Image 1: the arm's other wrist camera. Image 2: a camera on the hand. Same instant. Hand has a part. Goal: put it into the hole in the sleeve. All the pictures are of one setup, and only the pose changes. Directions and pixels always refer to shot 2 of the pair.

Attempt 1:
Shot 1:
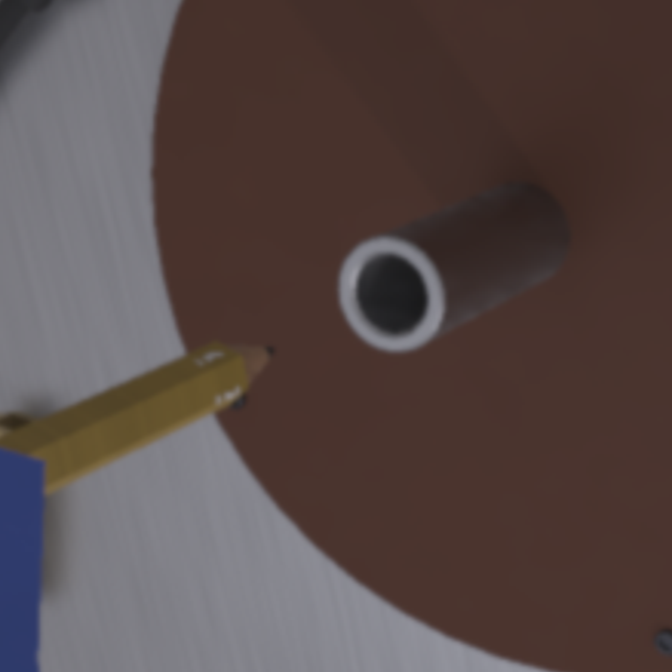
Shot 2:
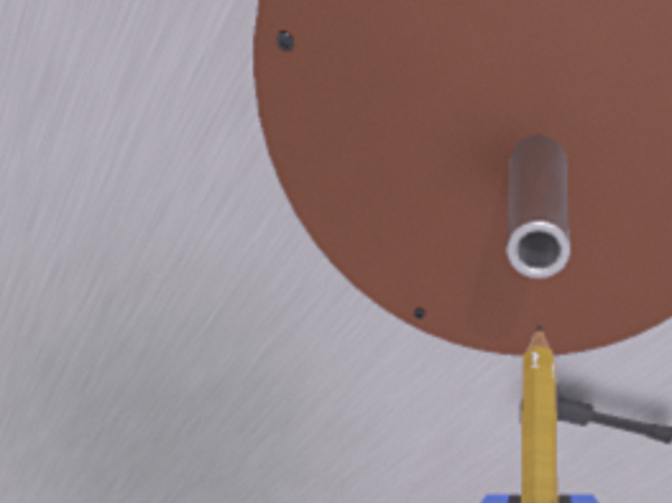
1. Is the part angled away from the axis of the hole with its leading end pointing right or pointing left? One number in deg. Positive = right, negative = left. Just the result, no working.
0.0
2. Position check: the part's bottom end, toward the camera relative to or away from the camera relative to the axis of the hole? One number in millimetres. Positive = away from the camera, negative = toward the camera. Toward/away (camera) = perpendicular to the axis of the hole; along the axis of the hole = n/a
0.0
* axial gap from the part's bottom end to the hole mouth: 29.3 mm

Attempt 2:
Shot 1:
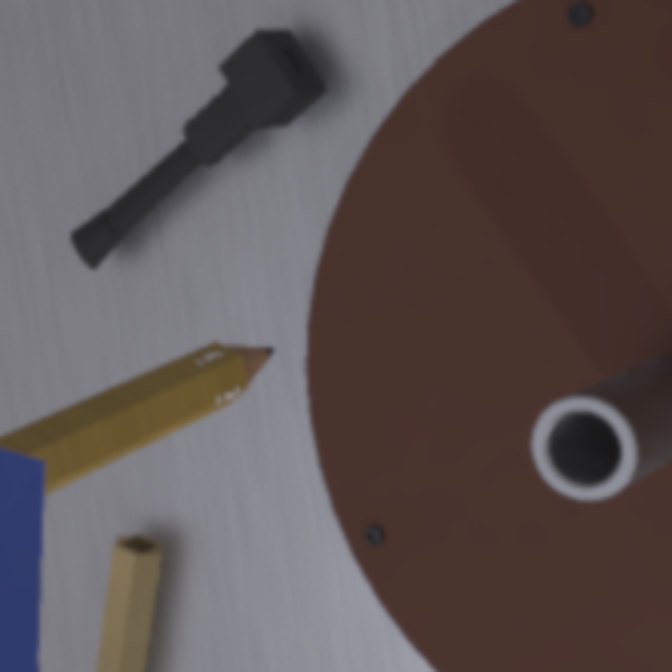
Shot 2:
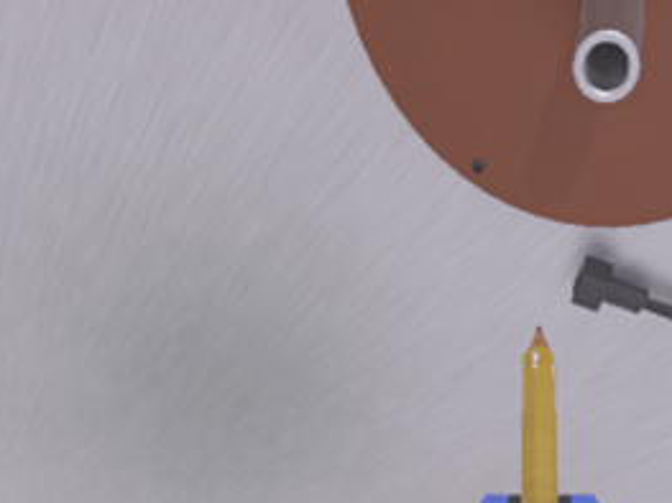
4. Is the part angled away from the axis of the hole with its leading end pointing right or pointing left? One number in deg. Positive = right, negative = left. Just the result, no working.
-5.9
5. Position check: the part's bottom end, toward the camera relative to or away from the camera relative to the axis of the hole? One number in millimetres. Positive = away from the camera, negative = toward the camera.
28.0
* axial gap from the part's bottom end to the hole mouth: 63.5 mm

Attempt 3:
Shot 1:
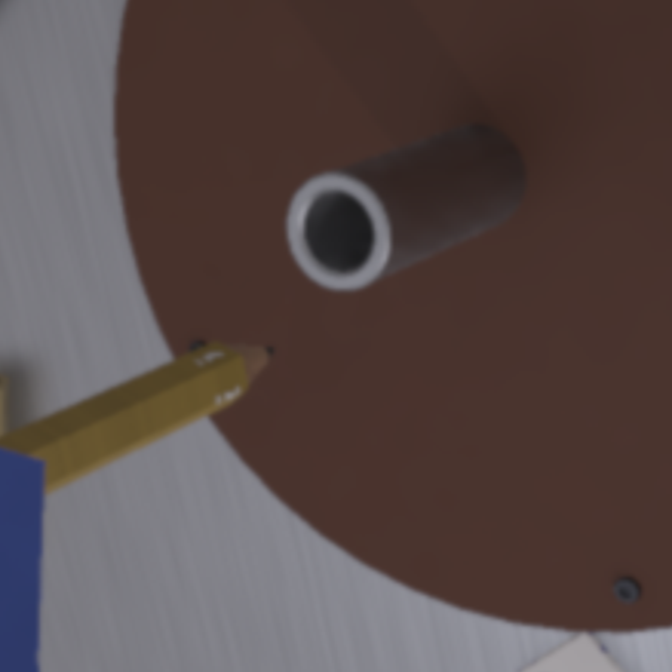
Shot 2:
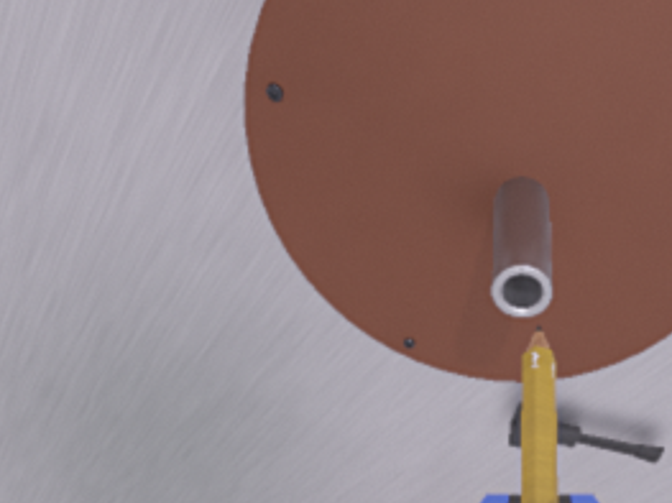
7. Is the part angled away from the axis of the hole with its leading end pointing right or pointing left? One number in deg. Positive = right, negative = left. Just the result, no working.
0.6
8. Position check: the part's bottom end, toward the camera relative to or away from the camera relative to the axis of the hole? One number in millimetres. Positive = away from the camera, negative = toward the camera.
-10.2
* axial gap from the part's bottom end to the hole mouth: 25.2 mm
